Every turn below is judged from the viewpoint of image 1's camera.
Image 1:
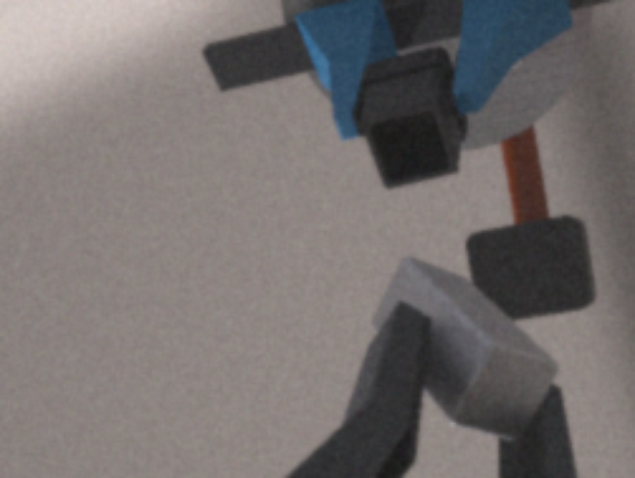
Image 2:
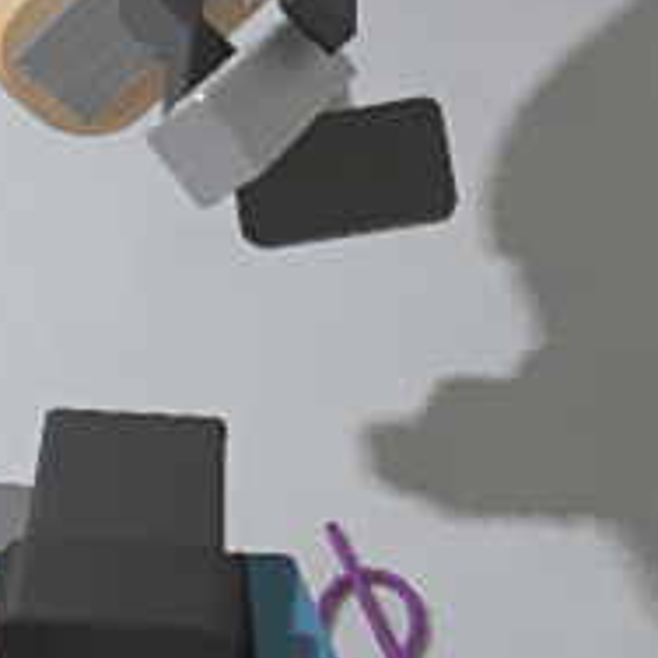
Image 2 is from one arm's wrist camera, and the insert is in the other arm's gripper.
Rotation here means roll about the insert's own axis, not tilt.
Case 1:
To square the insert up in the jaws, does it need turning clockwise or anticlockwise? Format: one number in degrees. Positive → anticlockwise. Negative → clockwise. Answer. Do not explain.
-5
